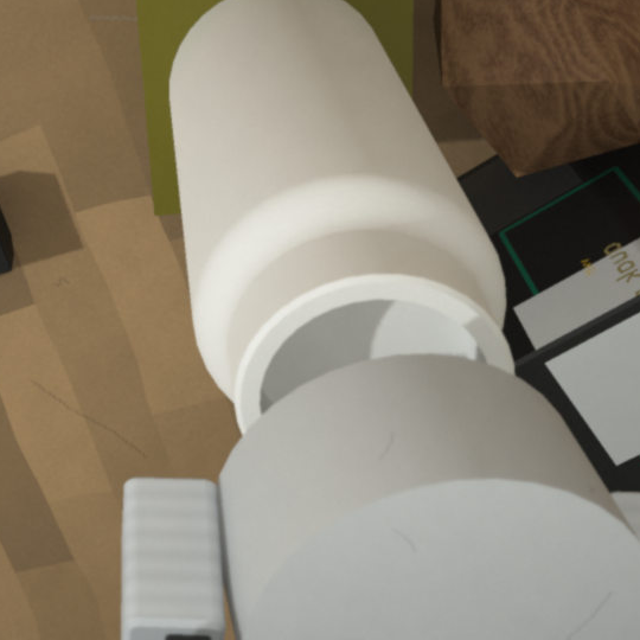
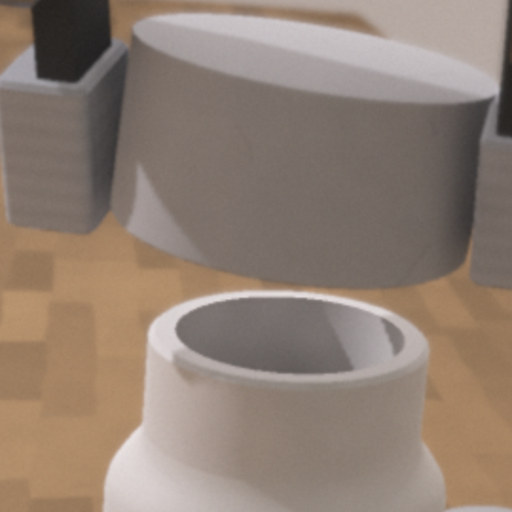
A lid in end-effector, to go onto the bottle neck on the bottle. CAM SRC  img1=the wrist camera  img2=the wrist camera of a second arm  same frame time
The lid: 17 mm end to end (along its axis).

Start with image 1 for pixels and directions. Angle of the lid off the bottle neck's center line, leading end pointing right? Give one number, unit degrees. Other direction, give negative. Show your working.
Leading end at x=393, y=503
10 mm back along its center line: x=425, y=583
If it were straight, that would be at x=416, y=581
The difference has a component of 8.0 px right
At about 12.12 px/mm, that's 8.0 / 12.12 = 0.7 mm
Its rear end leans asin(0.7 / 10) = 4° that way, so its leading end points left
Final answer: -4

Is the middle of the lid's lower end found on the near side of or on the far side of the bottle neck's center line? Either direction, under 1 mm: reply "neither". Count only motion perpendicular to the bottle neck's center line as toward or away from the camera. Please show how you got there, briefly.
Image 1: leading end at x=393, y=503, bottle neck at x=374, y=397
Image 2: leading end at x=293, y=226, bottle neck at x=291, y=332
Let g be the gap along the axis, d the offset away from image 1's camera, and s the offset to the right in image 1
s ≈ -1.2 mm
In image 1 it looks 9.6 mm out along the axis: 0.6 g + 0.8 d + 0.01 s = 9.6
In image 2 it looks 9.9 mm out along the axis: 0.94 g - 0.33 d + 0.05 s = 9.9
Solving: g = 11.7 mm, d = 3.2 mm
Final answer: far side

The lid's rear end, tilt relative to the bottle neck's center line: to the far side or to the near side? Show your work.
If it were straight, the lid would be seen about 41° from end-on
It's seen about 44° from end-on
Its rear end leans 44 - 41 = 3° to the far side, so its leading end points to the near side
Final answer: far side
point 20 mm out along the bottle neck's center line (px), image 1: x=417, y=535
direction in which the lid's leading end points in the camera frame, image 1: [-0.03, -0.45, 0.89]
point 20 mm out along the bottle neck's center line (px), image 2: x=308, y=133
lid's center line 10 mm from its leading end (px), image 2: x=309, y=124
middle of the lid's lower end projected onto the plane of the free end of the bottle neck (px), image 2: x=283, y=344
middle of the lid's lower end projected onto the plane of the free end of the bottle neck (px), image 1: x=370, y=426

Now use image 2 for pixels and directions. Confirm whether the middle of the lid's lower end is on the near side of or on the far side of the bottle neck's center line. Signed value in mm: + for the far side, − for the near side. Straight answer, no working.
-3.4
